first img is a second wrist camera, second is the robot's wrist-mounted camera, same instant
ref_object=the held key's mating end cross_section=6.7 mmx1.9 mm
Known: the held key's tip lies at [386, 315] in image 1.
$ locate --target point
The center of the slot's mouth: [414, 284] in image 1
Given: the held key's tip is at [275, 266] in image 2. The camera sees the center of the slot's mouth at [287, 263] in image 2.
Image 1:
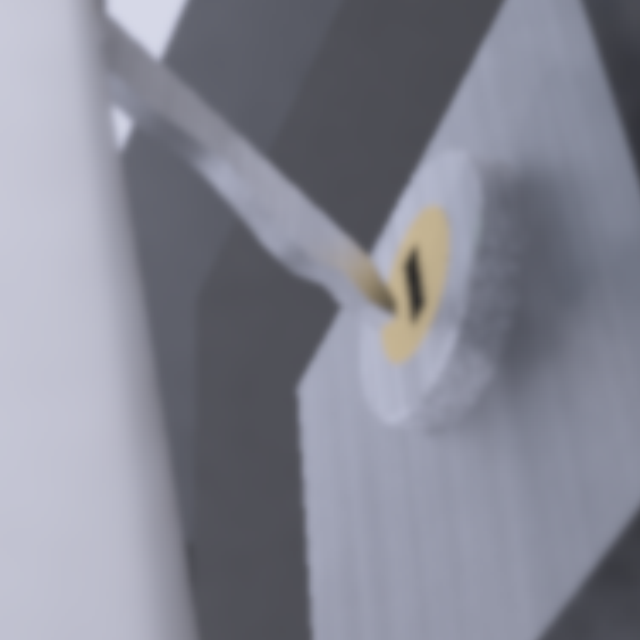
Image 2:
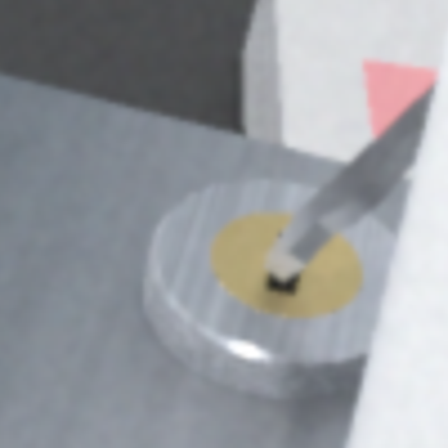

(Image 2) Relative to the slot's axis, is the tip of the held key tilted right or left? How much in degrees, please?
Left, 27 deg

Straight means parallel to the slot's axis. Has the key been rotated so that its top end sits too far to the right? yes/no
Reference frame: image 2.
yes

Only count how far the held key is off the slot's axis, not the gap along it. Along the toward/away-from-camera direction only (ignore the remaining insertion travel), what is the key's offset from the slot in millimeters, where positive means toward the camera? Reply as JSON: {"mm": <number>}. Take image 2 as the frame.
{"mm": 3.5}

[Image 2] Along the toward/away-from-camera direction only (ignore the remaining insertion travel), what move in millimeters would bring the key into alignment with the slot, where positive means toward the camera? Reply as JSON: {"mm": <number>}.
{"mm": -3.5}

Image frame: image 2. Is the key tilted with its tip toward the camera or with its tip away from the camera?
It's tilted 7° with its tip toward the camera.

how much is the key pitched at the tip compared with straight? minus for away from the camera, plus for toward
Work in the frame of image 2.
+7°

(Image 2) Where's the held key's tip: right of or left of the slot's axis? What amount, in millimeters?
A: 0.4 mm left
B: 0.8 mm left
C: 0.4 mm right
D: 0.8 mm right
B

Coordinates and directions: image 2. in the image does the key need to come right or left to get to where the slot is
right
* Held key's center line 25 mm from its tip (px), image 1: [161, 107]
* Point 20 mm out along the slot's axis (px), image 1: [172, 220]
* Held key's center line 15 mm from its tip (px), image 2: [400, 148]
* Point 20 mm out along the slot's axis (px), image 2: [344, 70]
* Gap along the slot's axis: 2.3 mm
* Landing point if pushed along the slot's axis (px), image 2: [269, 288]
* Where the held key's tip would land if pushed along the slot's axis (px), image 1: [414, 322]

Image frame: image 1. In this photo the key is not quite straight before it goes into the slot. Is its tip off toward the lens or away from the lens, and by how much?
Away from the lens, 13°

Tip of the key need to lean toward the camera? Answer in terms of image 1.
Yes
